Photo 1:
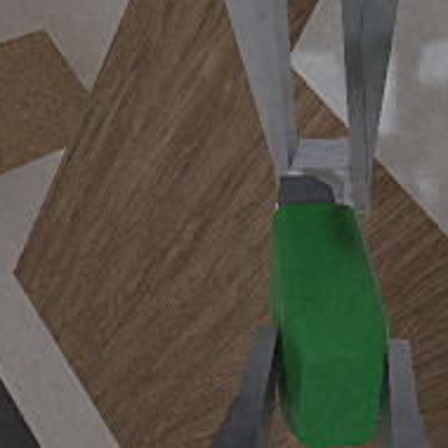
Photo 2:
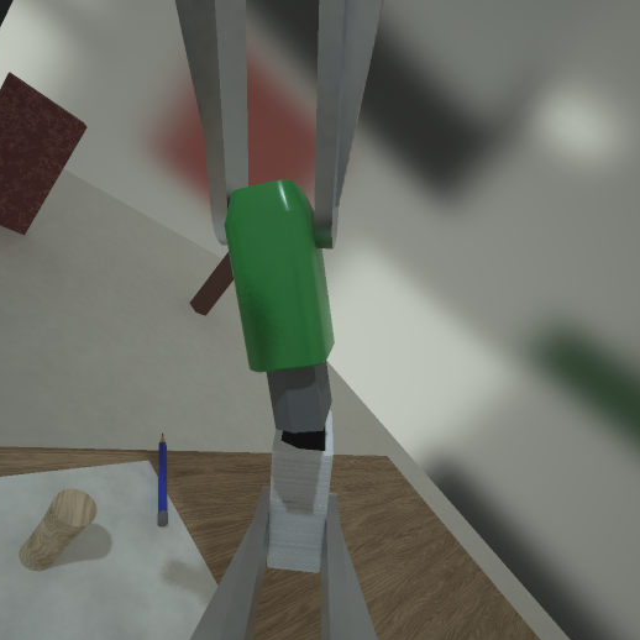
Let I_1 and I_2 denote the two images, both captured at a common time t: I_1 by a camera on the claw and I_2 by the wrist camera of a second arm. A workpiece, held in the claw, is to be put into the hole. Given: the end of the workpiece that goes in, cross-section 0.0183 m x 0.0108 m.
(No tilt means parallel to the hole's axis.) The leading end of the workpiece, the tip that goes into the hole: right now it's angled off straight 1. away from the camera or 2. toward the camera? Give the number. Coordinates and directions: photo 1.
2

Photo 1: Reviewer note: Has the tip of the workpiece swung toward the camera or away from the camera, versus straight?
The tip has swung 7° toward the camera.

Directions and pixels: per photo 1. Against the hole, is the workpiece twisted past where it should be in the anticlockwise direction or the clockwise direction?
clockwise

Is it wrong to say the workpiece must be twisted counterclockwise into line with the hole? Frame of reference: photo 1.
No

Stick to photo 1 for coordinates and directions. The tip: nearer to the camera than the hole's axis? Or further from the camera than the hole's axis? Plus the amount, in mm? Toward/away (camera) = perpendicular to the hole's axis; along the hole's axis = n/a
Nearer, 14.2 mm

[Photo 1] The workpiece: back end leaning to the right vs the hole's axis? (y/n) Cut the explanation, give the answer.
Yes

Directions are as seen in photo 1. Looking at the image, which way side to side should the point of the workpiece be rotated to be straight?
Right
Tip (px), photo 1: (303, 212)
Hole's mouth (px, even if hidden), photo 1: (313, 247)
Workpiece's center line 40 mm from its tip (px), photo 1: (330, 357)
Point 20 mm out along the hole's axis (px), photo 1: (302, 295)
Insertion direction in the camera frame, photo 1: [0.14, -0.29, 0.95]
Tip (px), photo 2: (304, 417)
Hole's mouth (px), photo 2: (304, 428)
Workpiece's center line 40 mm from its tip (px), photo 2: (277, 238)
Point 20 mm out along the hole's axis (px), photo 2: (309, 361)
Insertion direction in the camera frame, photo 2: [-0.05, 0.92, 0.38]
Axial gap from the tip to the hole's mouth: 12.3 mm
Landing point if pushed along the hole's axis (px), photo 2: (301, 461)
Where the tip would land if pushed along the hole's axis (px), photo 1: (310, 187)
